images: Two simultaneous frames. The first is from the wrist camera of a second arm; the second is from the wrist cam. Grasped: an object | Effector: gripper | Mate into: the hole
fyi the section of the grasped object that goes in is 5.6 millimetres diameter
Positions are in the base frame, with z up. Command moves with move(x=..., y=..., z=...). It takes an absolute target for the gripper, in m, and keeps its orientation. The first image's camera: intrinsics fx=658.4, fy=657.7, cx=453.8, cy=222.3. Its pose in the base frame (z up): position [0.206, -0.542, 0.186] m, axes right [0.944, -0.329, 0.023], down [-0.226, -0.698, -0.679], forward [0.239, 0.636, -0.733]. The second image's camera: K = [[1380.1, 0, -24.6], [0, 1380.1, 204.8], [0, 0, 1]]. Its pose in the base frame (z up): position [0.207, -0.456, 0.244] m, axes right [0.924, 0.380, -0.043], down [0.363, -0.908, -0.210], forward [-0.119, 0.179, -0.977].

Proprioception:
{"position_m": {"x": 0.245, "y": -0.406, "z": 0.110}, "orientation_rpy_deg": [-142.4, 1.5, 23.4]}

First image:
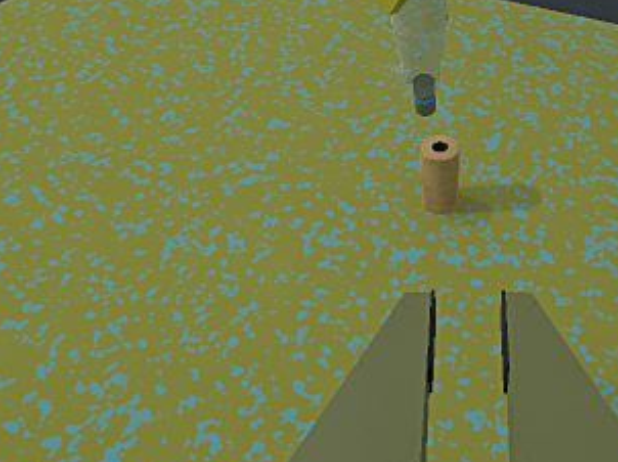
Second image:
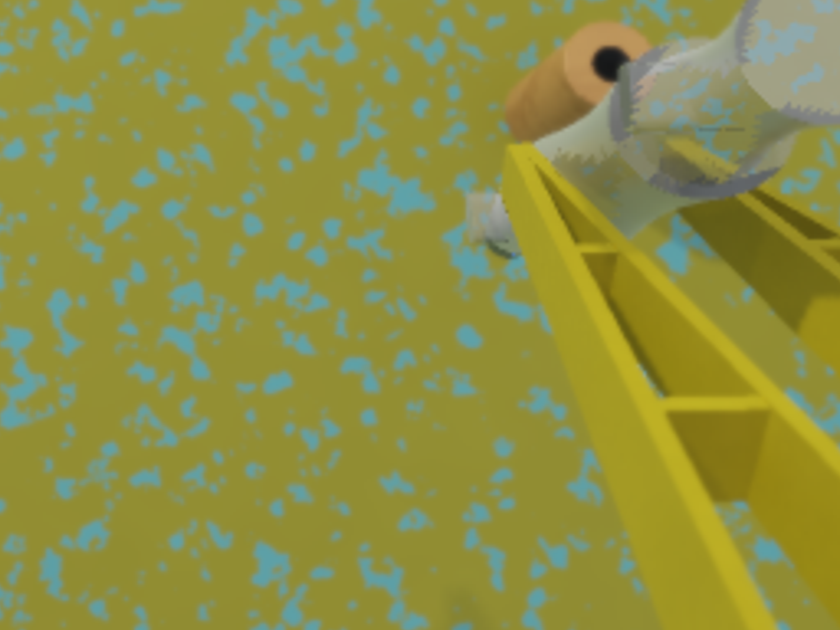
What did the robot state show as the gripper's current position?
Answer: {"x": 0.245, "y": -0.406, "z": 0.110}
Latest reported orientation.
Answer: [-142.4, 1.5, 23.4]
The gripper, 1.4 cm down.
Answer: move(x=0.245, y=-0.406, z=0.096)
